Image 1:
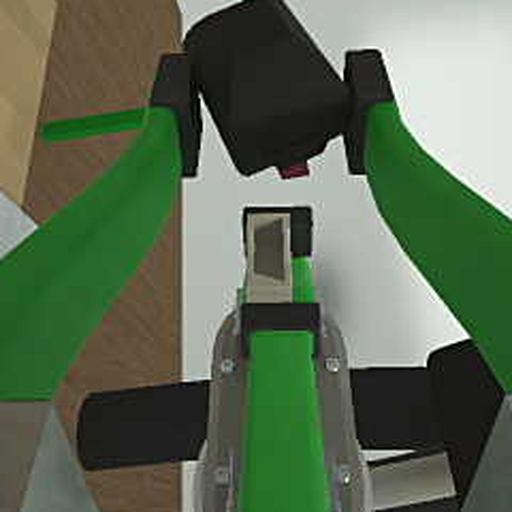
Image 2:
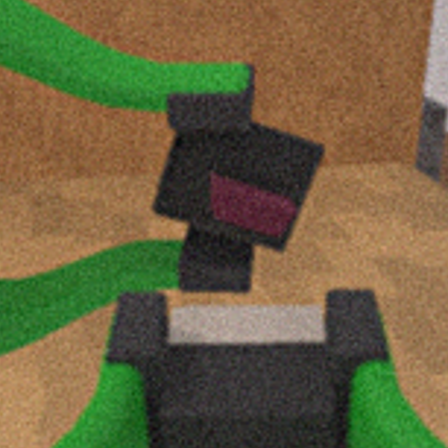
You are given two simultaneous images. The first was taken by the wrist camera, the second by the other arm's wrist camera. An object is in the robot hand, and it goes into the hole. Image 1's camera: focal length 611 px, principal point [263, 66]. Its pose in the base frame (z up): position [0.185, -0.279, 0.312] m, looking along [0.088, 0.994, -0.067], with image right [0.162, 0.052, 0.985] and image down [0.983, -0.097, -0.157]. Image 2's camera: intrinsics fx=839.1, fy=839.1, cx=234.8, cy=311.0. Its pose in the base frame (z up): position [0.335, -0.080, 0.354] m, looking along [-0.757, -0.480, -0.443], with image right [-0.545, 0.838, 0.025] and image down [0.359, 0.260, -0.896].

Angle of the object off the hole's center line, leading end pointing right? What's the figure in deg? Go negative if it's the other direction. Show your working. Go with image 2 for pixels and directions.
Leading end at [252, 214]
30 mm back along its center line: [232, 167]
If it were straight, that would be at [251, 145]
The difference has a component of 18.6 px left
At about 4.86 px/mm, that's 18.6 / 4.86 = 3.8 mm
Its tail end leans asin(3.8 / 30) = 7° that way, so its leading end points right
Final answer: 7

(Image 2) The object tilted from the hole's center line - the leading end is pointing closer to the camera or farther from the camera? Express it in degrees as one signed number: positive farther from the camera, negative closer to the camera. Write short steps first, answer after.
Leading end at [252, 214]
30 mm back along its center line: [232, 167]
If it were straight, that would be at [251, 145]
The difference has a component of 20.1 px farther from the camera
At about 4.52 px/mm, that's 20.1 / 4.52 = 4.4 mm
Its tail end leans asin(4.4 / 30) = 8° that way, so its leading end points closer to the camera
Final answer: -8

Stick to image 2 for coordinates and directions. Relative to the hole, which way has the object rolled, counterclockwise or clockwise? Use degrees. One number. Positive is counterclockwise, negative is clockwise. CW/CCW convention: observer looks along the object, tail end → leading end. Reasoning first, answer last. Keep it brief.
Across its leading end, its midline runs from [214, 202] to [290, 226]
Matched to the hole, that would run from [212, 217] to [293, 212]
So it's rolled about 21° counterclockwise
Final answer: 21

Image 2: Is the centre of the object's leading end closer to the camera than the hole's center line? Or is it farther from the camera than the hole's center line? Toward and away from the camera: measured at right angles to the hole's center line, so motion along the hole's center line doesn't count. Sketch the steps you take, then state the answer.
Image 2: leading end at [252, 214], hole at [246, 334]
Image 1: leading end at [283, 155], hole at [268, 248]
Let g be the gap along the axis, d the offset away from image 2's camera, and s the offset to the right in image 2
s ≈ 1.3 mm
In image 2 it looks 20.9 mm out along the axis: 0.59 g - 0.81 d + 0.01 s = 20.9
In image 1 it looks 3.7 mm across the axis (right is positive): -1.0 d + 0.03 s = 3.7
Solving: g = 30.4 mm, d = -3.7 mm
Final answer: closer

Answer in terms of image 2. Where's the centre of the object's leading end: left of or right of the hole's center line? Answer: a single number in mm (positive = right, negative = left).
1.3

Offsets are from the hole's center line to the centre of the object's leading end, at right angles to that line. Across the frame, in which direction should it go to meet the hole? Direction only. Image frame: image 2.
left
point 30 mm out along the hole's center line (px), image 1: [265, 161]
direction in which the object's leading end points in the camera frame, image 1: [0.17, 0.69, 0.70]
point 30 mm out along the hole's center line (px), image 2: [245, 234]
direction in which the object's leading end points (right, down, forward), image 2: [0.12, 0.43, -0.90]
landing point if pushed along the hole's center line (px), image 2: [255, 313]
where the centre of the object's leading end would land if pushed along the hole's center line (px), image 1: [283, 243]

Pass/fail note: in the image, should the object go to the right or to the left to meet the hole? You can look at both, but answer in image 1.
To the left

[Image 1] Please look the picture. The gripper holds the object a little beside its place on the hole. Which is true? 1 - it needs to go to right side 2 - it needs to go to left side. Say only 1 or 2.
2

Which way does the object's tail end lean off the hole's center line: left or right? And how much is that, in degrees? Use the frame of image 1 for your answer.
9 deg left

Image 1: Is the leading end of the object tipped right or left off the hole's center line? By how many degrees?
9 deg right
